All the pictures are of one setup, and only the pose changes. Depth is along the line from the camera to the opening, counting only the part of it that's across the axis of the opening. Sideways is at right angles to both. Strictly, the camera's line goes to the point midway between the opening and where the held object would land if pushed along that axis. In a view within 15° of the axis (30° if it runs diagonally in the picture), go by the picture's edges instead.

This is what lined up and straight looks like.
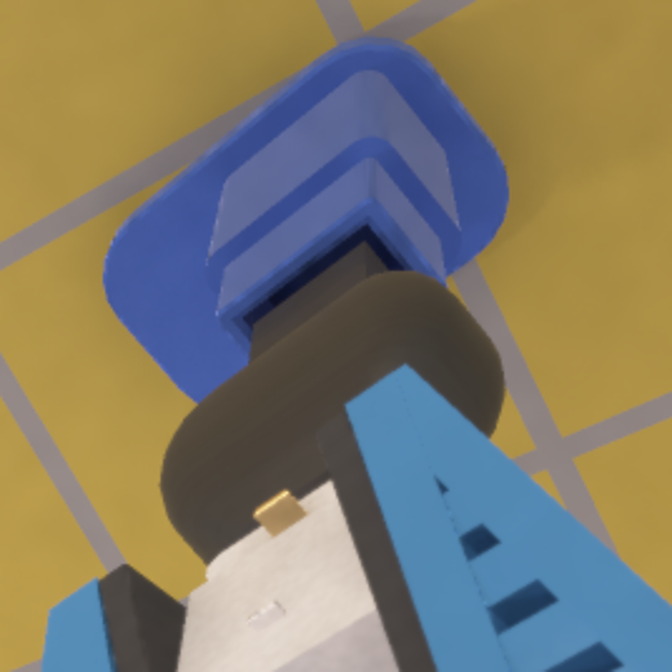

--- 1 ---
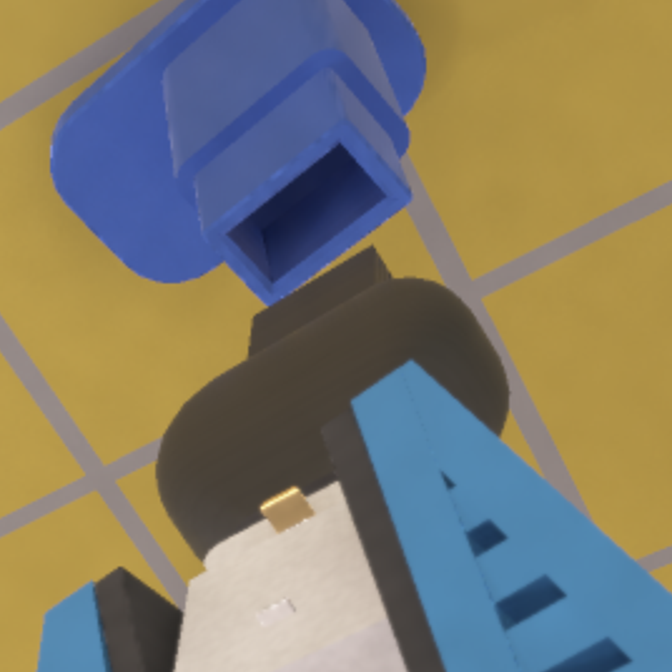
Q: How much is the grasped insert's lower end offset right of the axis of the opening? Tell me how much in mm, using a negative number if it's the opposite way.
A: 0
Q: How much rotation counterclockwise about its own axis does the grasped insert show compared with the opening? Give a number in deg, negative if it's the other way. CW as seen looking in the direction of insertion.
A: -7
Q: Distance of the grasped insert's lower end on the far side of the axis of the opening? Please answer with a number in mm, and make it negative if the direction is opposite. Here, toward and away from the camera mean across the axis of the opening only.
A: 0
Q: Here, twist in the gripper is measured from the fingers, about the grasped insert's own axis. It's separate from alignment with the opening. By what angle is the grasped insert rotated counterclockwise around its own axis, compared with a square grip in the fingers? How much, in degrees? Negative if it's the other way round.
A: -7
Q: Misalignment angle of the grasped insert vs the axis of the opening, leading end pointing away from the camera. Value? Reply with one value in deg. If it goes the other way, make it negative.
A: 11
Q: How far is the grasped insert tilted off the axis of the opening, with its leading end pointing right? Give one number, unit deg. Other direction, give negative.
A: 5
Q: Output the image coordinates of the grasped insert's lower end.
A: (328, 305)
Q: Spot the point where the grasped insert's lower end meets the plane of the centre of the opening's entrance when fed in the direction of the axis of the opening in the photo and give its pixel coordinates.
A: (305, 218)

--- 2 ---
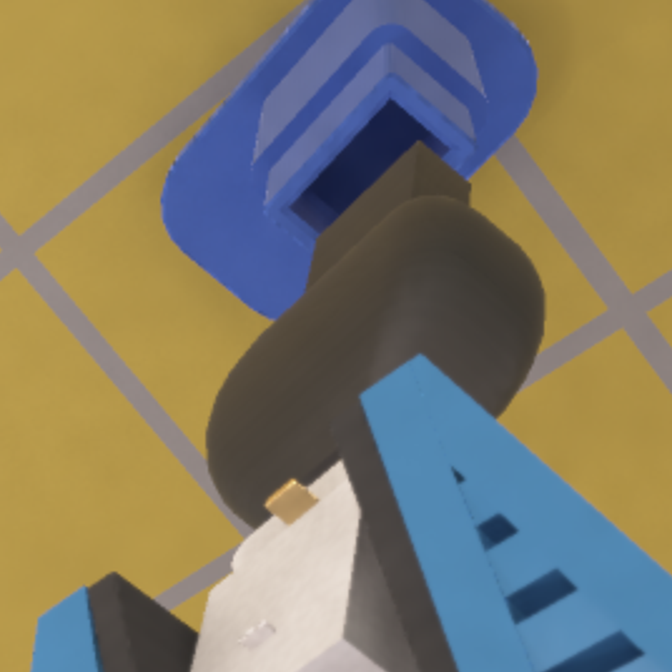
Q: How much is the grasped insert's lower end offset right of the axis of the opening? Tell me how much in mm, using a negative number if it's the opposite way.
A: 1
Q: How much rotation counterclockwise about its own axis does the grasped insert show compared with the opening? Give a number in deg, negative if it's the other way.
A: 0
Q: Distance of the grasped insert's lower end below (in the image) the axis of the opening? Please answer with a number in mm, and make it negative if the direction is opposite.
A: -3
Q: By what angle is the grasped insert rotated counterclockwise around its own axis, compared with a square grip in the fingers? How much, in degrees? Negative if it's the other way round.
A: 10
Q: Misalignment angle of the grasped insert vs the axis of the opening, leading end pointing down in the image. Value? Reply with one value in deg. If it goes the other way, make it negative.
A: -9
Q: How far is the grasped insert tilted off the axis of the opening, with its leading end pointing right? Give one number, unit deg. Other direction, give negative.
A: 3
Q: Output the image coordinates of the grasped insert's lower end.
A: (392, 209)
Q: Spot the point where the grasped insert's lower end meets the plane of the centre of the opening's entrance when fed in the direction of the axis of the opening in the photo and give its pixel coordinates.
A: (388, 154)

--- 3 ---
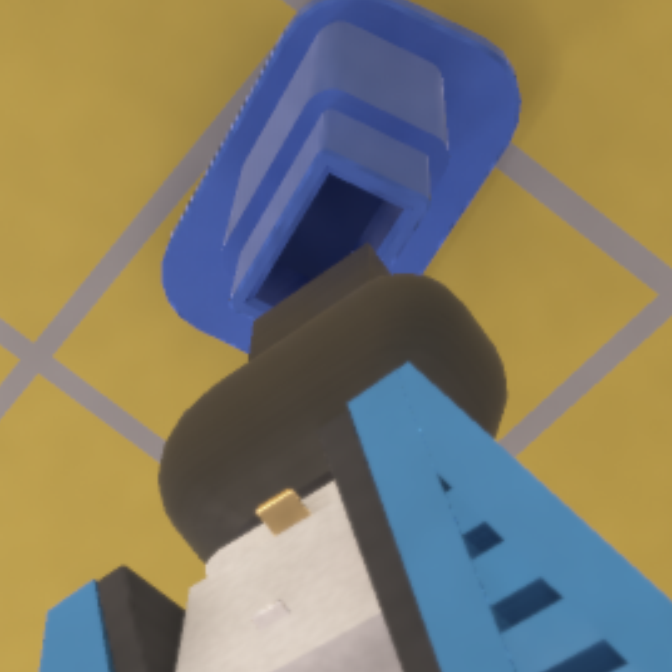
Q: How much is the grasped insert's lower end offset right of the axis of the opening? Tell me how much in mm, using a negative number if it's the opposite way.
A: 1
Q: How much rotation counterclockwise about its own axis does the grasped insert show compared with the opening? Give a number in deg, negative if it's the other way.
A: -25
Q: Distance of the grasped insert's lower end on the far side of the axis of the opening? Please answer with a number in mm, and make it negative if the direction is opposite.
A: 2
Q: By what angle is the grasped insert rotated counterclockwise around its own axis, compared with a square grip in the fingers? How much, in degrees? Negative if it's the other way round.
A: -3
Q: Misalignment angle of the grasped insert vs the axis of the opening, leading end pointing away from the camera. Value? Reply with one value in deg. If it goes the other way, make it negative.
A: 2
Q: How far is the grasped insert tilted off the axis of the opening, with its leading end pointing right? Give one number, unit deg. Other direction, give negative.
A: -1
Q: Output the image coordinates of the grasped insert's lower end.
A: (328, 305)
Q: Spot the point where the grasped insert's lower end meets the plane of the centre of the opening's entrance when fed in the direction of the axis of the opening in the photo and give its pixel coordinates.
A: (331, 273)

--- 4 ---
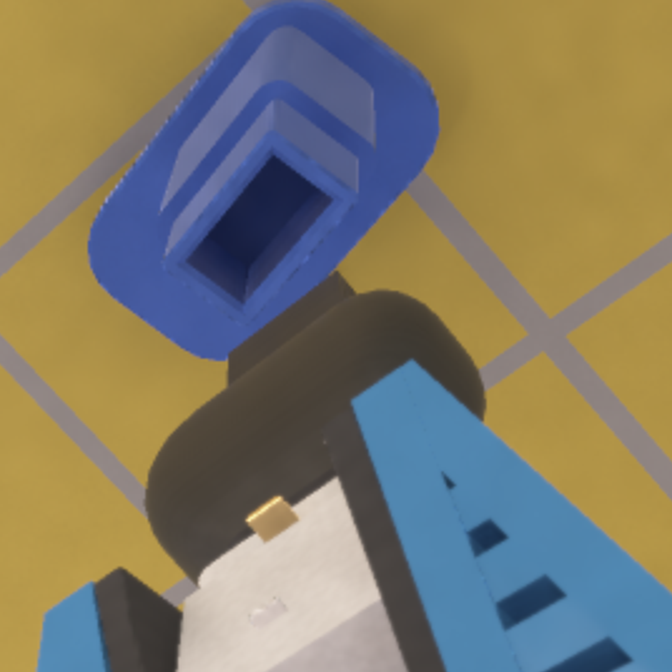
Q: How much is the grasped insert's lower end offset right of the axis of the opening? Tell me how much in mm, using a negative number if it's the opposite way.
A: 5
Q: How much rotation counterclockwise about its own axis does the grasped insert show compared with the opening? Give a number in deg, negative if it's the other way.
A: -13
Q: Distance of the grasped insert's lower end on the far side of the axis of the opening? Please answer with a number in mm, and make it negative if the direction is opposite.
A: 4
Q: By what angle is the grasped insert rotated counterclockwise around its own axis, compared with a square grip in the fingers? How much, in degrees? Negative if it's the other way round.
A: 0
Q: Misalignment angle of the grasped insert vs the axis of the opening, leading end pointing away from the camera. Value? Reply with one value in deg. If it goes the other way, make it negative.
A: 3
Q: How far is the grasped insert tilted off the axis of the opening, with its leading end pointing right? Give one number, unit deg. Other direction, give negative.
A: -2
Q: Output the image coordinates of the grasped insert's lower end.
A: (302, 334)
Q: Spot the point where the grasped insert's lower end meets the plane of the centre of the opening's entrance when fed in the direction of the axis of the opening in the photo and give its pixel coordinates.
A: (306, 268)

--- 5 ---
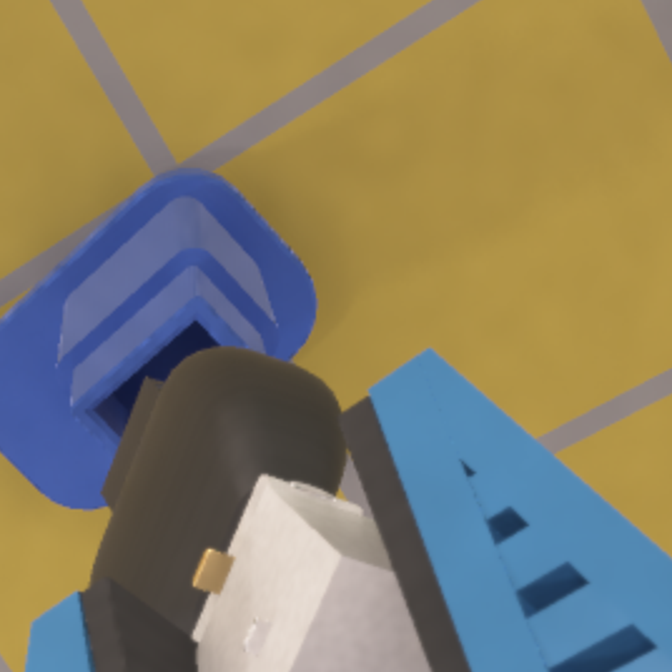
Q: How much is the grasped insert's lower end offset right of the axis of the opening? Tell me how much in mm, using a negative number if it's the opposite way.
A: -2
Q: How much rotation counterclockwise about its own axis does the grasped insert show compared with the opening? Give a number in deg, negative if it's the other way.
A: 27
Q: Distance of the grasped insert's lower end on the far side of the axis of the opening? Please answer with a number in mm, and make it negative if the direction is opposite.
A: 2
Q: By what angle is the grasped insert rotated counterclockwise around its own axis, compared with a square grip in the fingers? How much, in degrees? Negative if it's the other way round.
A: 29
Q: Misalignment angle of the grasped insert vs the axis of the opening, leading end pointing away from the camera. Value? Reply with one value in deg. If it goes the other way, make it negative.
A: 6
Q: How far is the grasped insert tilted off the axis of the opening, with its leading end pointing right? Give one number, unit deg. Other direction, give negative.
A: -9
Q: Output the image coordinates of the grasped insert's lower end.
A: (151, 443)
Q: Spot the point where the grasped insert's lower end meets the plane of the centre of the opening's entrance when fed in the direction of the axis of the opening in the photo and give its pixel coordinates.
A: (149, 410)
